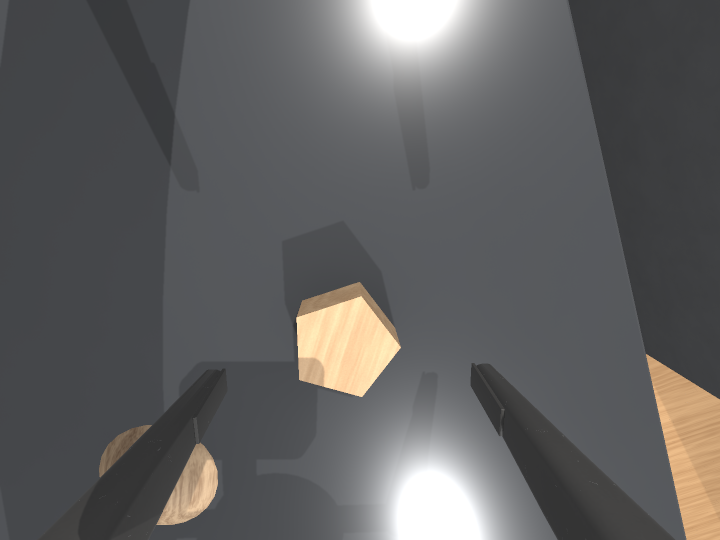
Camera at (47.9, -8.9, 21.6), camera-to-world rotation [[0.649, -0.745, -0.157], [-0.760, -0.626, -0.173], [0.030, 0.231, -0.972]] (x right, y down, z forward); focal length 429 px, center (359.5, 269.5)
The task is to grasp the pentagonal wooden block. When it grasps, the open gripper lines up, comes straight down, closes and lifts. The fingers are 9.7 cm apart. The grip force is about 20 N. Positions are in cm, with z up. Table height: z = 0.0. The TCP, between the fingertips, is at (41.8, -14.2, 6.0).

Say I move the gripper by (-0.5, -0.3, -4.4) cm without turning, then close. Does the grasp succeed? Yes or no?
Yes

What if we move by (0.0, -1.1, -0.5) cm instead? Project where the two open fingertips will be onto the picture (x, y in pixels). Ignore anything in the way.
(252, 388) and (485, 383)

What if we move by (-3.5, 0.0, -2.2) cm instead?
(193, 410) and (404, 405)

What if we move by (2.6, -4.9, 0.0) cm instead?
(364, 404) and (599, 398)

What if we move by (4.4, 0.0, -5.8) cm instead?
(309, 263) and (497, 261)
